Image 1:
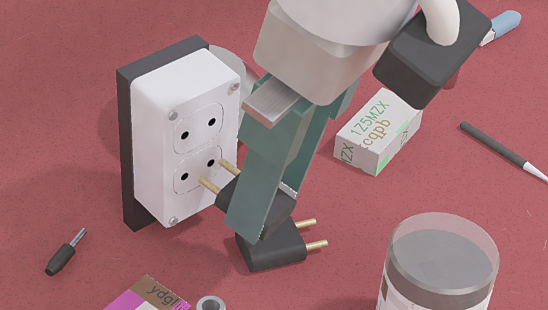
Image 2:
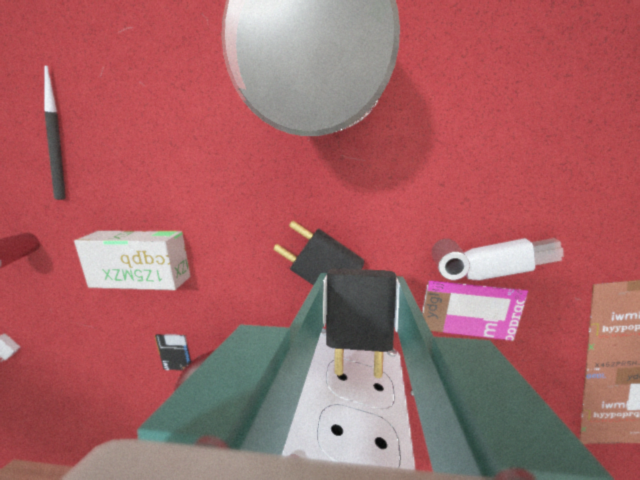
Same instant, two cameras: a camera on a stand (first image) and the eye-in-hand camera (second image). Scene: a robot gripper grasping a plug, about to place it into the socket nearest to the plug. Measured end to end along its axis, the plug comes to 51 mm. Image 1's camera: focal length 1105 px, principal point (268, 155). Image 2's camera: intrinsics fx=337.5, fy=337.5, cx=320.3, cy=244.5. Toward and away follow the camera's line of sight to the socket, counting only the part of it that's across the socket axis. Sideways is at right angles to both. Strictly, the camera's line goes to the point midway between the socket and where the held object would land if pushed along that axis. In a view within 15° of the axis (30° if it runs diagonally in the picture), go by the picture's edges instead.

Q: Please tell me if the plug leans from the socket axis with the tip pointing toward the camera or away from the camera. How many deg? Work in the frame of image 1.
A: 18° toward
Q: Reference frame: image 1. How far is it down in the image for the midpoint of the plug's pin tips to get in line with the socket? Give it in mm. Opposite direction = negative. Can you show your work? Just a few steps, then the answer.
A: Tip at (210, 169), socket at (197, 169)
Gap along the axis ≈ 7.4 mm
Pushed straight in, it lands at (202, 162)
Its miss has a component of 8.6 px up in the image
Scale that way ≈ 1.73 px/mm
Offset = 8.6 / 1.73 = 5.0 mm
=> 5.0
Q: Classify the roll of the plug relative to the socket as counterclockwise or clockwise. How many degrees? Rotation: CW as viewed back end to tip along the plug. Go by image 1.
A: 1° clockwise
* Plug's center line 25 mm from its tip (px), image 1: (244, 194)
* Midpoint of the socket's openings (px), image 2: (360, 381)
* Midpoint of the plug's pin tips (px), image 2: (358, 375)
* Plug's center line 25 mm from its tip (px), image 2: (359, 325)
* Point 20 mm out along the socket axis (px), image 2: (371, 350)
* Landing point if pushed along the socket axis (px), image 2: (354, 386)
